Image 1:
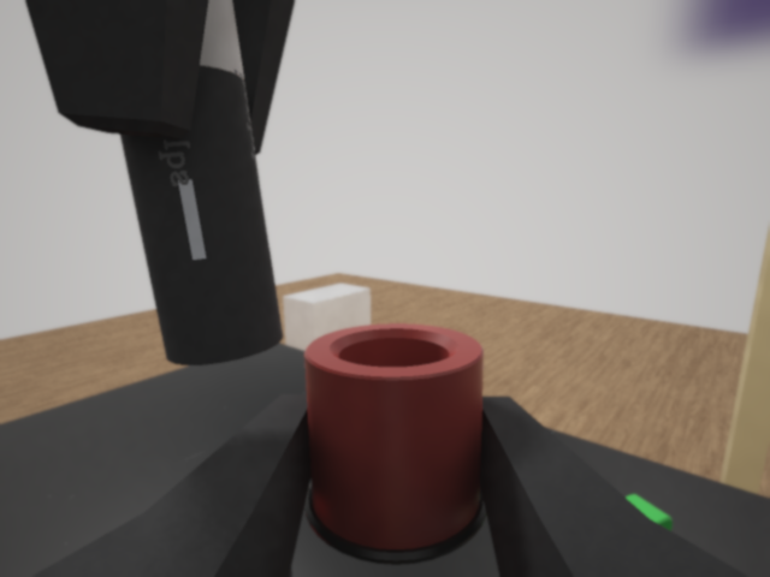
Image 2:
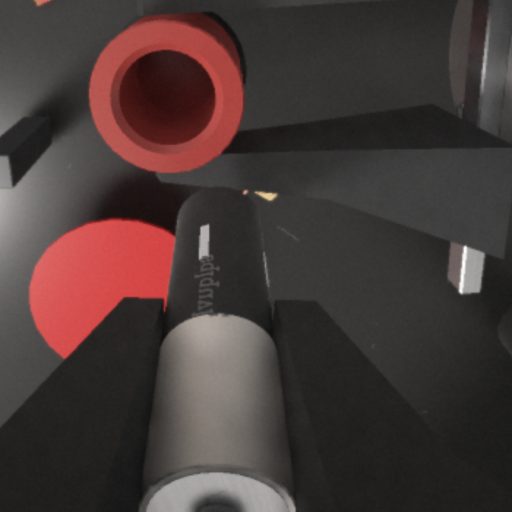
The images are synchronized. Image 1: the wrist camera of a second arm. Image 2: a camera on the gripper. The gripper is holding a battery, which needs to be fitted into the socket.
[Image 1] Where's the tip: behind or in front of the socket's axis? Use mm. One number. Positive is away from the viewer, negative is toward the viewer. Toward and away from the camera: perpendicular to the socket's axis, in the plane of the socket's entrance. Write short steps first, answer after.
Image 1: tip at (227, 347), socket at (393, 345)
Image 2: tip at (218, 222), socket at (166, 100)
Let g be the gap along the axis, d the offset away from image 1's camera, and s the offset to the right in image 1
s ≈ -28.6 mm
In image 1 it looks -0.1 mm out along the axis: 0.95 g + 0.29 d + 0.05 s = -0.1
In image 2 it looks 20.6 mm across the axis (right is positive): -0.79 d - 0.61 s = 20.6
Solving: g = 2.6 mm, d = -4.0 mm
Final answer: -4.0

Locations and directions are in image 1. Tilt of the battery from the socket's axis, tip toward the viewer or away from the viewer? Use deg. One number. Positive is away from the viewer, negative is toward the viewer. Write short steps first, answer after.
Tip at (227, 347)
30 mm back along its center line: (193, 159)
If it were straight, that would be at (210, 157)
The difference has a component of 0.8 px away from the viewer
At about 1.66 px/mm, that's 0.8 / 1.66 = 0.5 mm
Its back end leans asin(0.5 / 30) = 1° that way, so its tip points toward the viewer
Final answer: -1

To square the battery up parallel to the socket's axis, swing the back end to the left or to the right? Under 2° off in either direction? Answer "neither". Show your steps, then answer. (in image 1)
Tip at (227, 347)
30 mm back along its center line: (193, 159)
If it were straight, that would be at (210, 157)
The difference has a component of 17.7 px to the left
At about 6.93 px/mm, that's 17.7 / 6.93 = 2.6 mm
Its back end leans asin(2.6 / 30) = 5° that way, so its tip points to the right
Final answer: right

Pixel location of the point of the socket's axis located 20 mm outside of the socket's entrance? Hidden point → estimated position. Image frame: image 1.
(392, 236)

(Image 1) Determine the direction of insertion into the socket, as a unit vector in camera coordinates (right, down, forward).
[0.02, 0.98, 0.20]

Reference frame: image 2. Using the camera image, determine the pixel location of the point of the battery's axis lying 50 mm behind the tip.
(218, 410)

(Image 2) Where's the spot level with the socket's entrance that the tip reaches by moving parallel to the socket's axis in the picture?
(219, 217)

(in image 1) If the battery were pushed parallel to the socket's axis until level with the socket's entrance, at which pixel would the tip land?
(228, 363)

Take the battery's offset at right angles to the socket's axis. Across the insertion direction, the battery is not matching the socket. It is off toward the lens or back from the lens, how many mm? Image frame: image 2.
Back from the lens, 24.7 mm.
